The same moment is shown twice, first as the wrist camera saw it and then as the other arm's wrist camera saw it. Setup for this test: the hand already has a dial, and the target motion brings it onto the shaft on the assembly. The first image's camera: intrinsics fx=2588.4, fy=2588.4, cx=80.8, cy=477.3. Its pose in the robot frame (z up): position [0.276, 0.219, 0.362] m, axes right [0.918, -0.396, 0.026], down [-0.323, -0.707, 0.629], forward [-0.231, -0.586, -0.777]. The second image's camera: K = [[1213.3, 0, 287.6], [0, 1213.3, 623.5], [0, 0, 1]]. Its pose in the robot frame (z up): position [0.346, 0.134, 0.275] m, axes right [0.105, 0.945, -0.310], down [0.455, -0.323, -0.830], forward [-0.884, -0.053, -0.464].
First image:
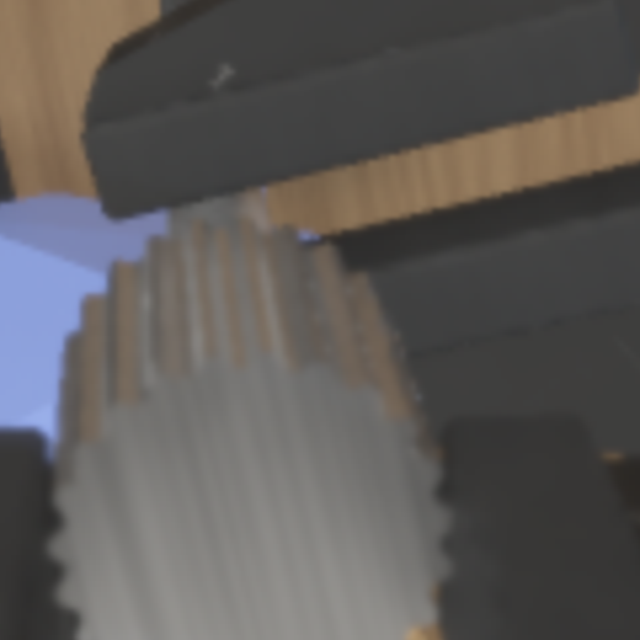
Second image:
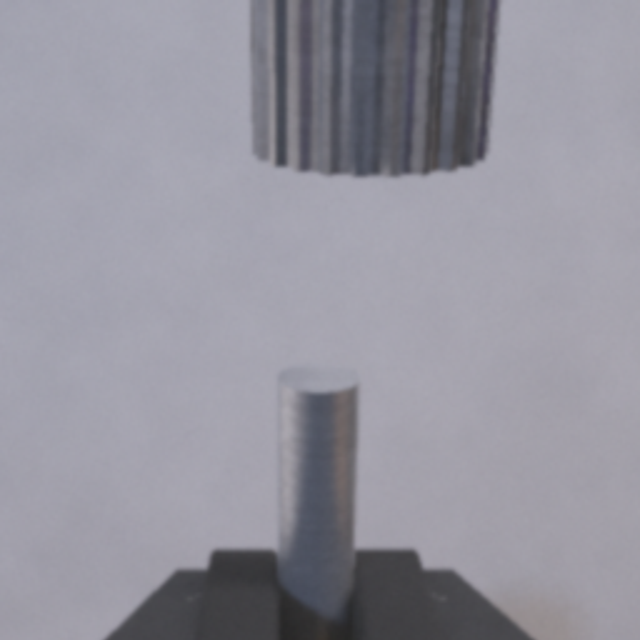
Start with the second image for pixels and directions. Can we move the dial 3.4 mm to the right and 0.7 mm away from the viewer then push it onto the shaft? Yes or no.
No. That move goes the wrong way. Shift the dial 3.4 mm to the left and 0.7 mm away from the viewer. Then guide it straight on.
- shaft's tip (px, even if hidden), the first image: x=225, y=341
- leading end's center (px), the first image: x=230, y=382
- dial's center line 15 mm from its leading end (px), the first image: x=245, y=494
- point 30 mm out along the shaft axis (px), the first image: x=239, y=551
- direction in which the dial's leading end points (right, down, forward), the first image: [0.01, -0.36, 0.93]
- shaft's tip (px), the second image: x=318, y=377
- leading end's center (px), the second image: x=369, y=151
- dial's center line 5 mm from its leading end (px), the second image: x=372, y=75
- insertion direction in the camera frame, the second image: [0.00, 0.85, 0.52]
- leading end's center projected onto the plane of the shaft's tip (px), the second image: x=362, y=381
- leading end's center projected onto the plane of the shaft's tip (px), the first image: x=223, y=281
